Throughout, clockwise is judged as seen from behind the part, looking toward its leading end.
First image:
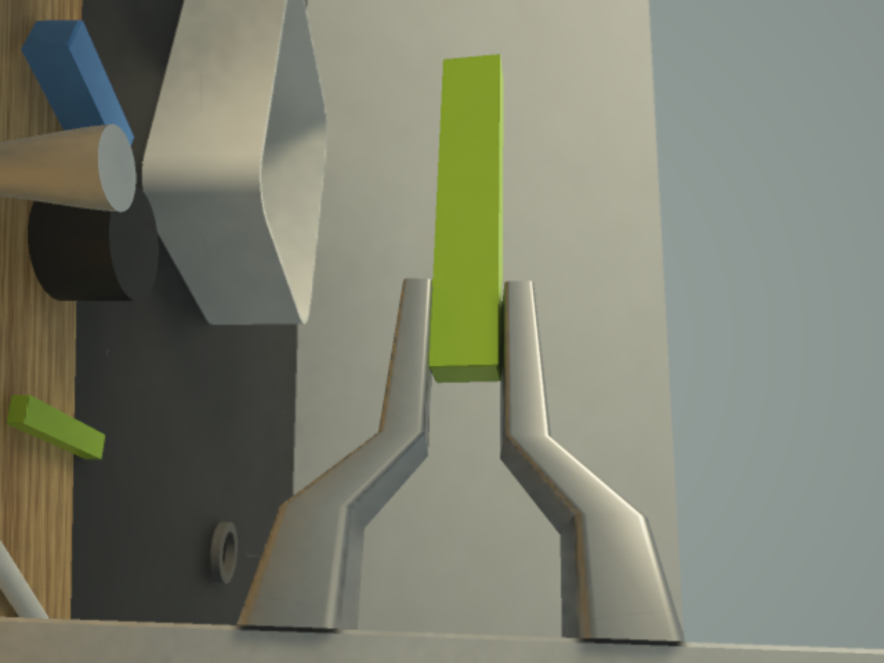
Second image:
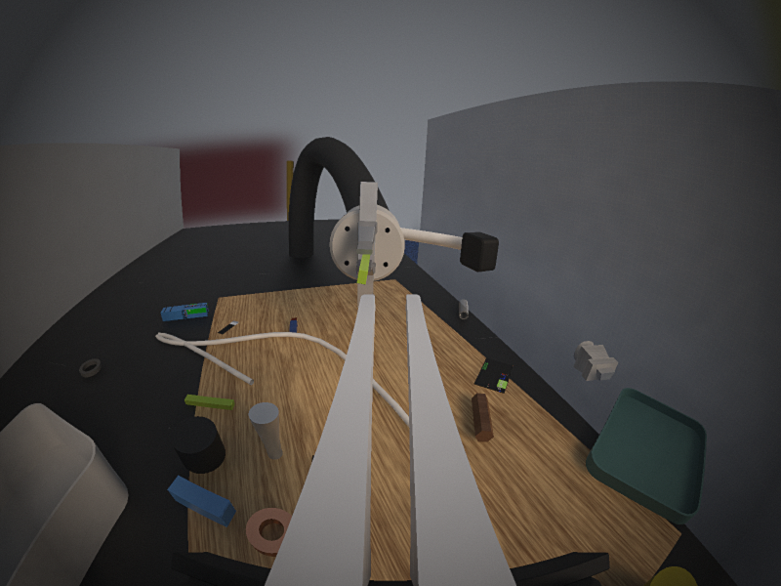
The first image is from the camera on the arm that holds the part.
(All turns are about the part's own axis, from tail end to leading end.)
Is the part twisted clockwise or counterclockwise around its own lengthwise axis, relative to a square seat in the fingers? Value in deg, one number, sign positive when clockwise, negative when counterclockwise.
-8.2
